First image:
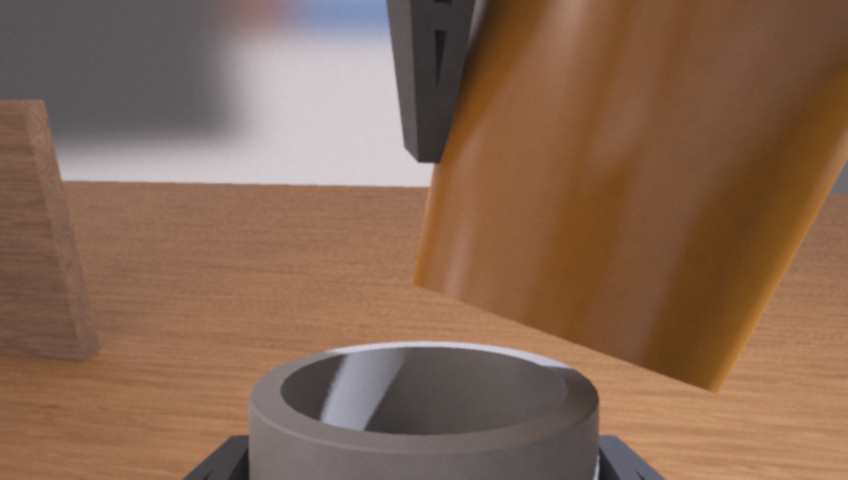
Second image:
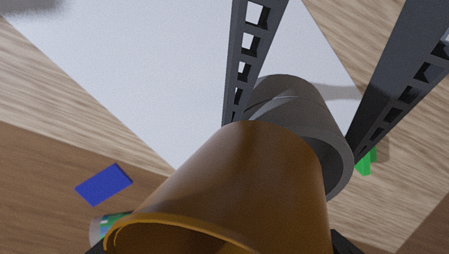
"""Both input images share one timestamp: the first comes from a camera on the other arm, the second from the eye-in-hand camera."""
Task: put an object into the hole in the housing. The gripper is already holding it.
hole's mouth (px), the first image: (424, 379)
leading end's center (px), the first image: (553, 334)
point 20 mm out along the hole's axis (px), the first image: (424, 274)
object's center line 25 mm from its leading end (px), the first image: (600, 195)
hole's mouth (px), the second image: (289, 176)
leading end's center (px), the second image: (260, 168)
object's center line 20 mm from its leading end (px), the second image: (247, 204)
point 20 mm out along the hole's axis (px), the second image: (298, 210)
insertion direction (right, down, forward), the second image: [-0.02, -0.61, 0.79]
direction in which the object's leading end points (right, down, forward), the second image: [0.34, -0.58, 0.74]
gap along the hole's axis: 0.0112 m
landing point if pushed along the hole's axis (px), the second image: (257, 150)
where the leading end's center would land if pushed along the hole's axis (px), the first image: (552, 400)
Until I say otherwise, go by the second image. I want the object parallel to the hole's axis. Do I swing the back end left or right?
right
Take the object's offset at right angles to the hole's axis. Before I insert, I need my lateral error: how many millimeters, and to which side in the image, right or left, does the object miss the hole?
11.9 mm, left
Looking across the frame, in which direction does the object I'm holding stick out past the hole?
To the left.
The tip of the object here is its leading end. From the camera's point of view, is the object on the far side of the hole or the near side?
The near side
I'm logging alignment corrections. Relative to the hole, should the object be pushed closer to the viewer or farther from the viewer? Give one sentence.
It should be pushed farther from the viewer.
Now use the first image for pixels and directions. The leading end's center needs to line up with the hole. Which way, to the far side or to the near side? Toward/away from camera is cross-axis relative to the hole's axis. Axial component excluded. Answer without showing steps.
far side
